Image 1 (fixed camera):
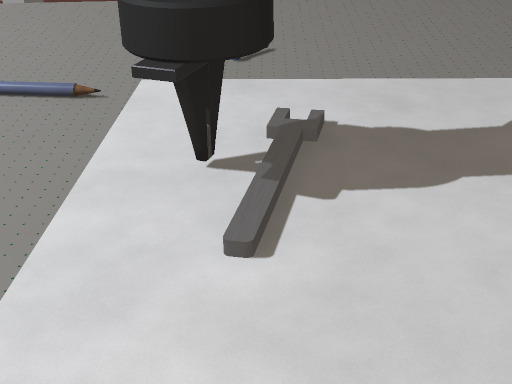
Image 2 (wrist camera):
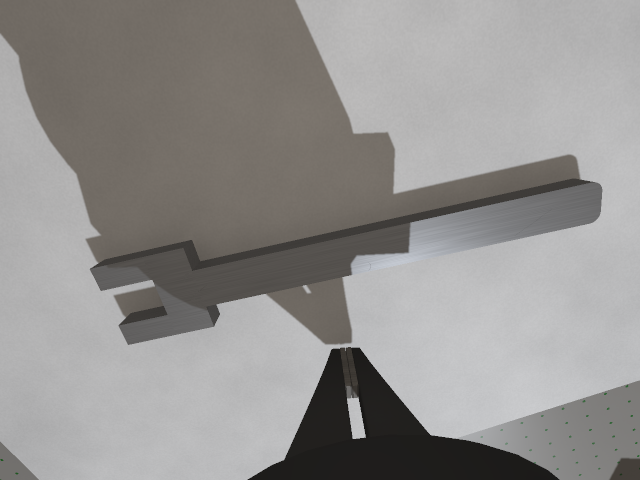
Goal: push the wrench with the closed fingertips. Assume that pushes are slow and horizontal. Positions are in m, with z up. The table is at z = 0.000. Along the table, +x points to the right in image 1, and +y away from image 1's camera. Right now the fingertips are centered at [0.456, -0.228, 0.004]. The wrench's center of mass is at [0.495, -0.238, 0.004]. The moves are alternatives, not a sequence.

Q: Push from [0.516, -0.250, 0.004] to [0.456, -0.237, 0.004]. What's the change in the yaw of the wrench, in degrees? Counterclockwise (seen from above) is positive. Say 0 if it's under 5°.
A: -28

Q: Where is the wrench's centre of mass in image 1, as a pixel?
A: [277, 163]

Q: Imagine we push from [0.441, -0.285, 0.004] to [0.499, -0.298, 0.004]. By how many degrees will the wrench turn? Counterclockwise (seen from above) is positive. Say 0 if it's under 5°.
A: 16

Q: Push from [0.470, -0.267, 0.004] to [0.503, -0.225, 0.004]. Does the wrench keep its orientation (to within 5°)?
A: Yes.

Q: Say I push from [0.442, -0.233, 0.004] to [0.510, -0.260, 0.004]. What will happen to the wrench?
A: It slides, and turns counterclockwise by about 20° (seen from above).
